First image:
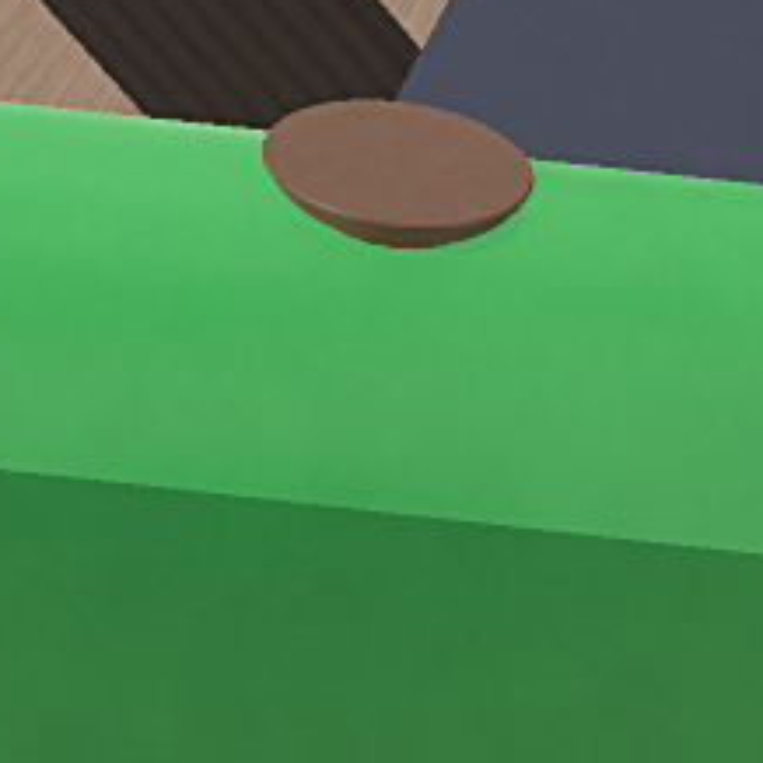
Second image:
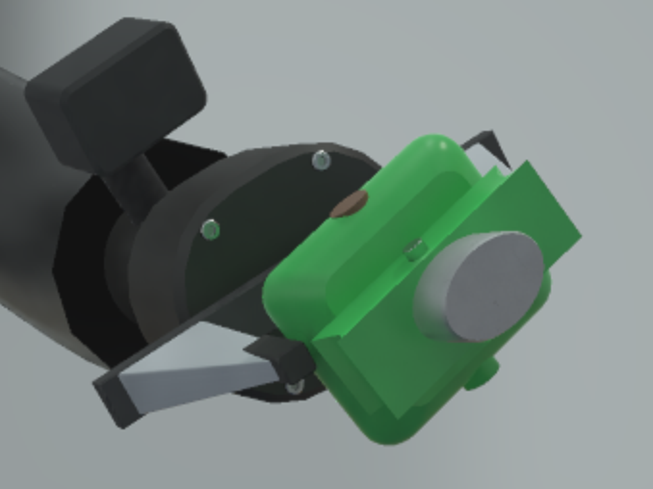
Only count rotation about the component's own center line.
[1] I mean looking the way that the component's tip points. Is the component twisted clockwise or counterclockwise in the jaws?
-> Clockwise
